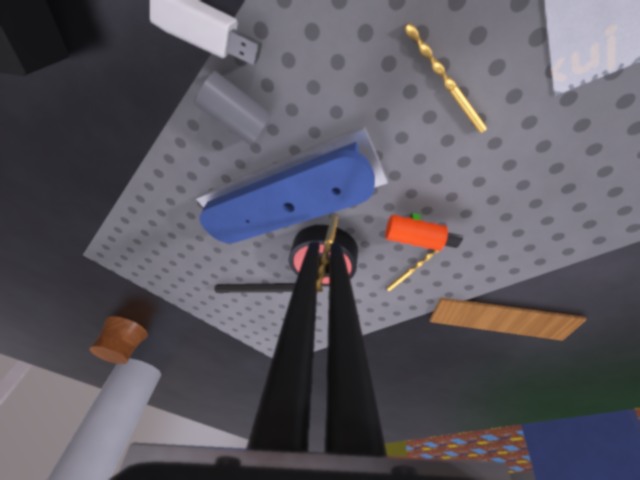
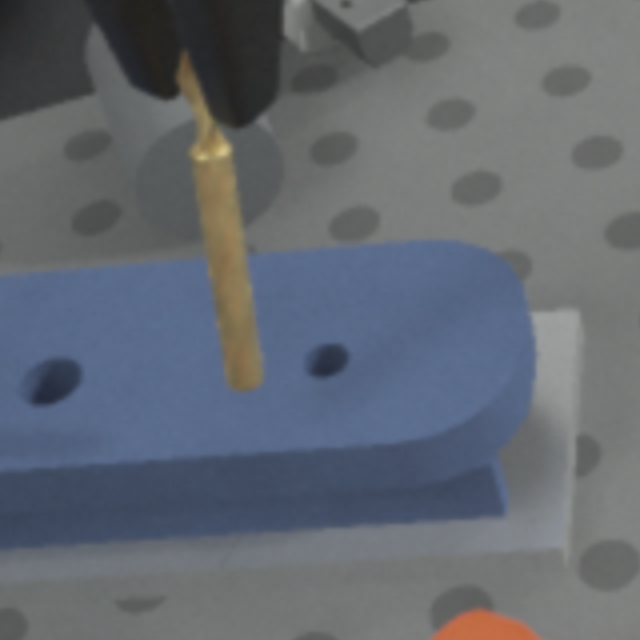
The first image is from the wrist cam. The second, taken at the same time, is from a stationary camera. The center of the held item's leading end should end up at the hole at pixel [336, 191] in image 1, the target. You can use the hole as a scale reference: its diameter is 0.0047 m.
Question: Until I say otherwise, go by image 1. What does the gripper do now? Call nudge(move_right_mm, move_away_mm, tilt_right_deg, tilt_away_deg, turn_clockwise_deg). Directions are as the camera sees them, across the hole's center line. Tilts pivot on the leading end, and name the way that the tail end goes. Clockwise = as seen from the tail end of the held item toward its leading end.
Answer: nudge(-1.7, -10.6, 1, 12, 0)
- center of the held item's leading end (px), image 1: (334, 217)
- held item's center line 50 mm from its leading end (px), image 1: (320, 278)
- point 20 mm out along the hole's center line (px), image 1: (331, 216)
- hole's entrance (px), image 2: (326, 360)
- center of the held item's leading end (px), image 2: (245, 382)
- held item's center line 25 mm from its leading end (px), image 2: (210, 150)
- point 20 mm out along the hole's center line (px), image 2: (275, 212)
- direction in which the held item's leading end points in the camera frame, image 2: [0.04, 0.86, 0.51]
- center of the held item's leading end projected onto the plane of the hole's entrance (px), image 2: (266, 437)
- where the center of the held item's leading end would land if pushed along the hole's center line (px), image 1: (336, 208)
